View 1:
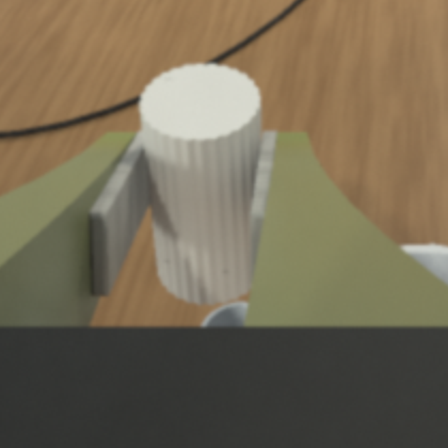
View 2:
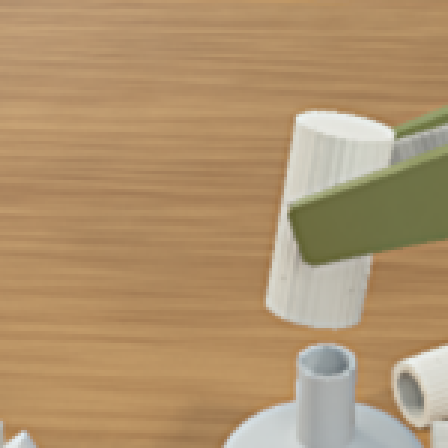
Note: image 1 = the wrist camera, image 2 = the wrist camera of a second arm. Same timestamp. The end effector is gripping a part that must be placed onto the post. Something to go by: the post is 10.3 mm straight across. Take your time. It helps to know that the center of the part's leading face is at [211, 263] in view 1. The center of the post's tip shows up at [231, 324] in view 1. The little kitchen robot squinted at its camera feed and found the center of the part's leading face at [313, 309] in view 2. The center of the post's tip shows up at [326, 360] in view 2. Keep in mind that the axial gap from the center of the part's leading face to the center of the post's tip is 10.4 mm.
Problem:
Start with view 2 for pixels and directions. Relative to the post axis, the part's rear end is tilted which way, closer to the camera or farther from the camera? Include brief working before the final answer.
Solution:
If it were straight, the part would be seen about 56° from end-on
It's seen about 70° from end-on
Its rear end leans 70 - 56 = 14° farther from the camera, so its leading end points closer to the camera
So: farther
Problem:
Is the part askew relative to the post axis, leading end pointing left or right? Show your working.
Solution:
Leading end at [313, 309]
30 mm back along its center line: [343, 136]
If it were straight, that would be at [316, 151]
The difference has a component of 27.2 px right
At about 6.26 px/mm, that's 27.2 / 6.26 = 4.3 mm
Its rear end leans asin(4.3 / 30) = 8° that way, so its leading end points left
So: left
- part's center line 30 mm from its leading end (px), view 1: [200, 110]
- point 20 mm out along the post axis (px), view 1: [192, 223]
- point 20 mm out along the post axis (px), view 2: [329, 261]
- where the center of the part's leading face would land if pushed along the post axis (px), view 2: [312, 360]
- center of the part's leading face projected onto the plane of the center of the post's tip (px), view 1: [230, 314]
